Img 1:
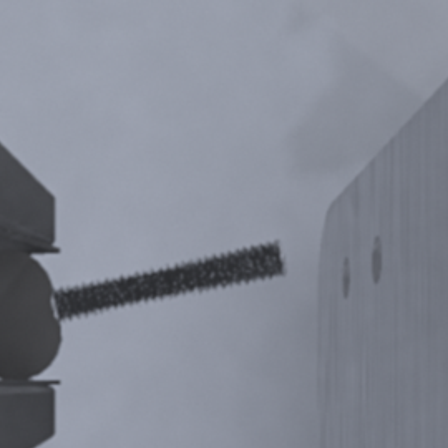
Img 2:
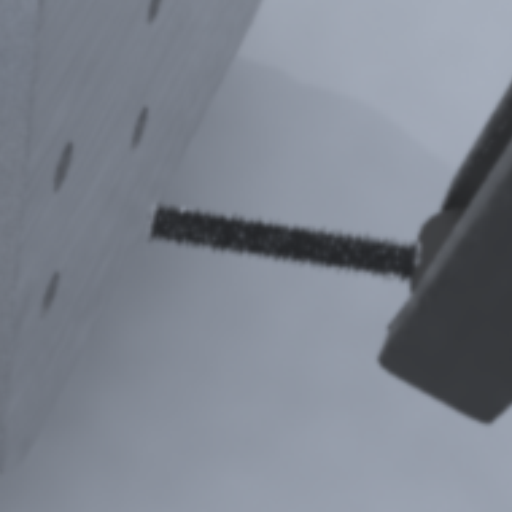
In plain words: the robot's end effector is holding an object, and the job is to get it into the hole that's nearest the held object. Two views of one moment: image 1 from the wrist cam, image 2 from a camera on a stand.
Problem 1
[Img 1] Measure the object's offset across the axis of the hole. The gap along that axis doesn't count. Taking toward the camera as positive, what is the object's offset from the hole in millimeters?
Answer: -3.2 mm

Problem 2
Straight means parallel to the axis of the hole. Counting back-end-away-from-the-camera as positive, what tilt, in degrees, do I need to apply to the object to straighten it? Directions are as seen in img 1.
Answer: 1.6 degrees

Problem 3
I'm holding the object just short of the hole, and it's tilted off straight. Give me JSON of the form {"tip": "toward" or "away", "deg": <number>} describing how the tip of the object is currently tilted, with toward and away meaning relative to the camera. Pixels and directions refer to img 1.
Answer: {"tip": "away", "deg": 1.6}

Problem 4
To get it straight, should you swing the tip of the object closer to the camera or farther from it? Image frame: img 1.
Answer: closer

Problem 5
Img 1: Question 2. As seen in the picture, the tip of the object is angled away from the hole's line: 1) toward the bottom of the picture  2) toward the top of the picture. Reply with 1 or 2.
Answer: 2
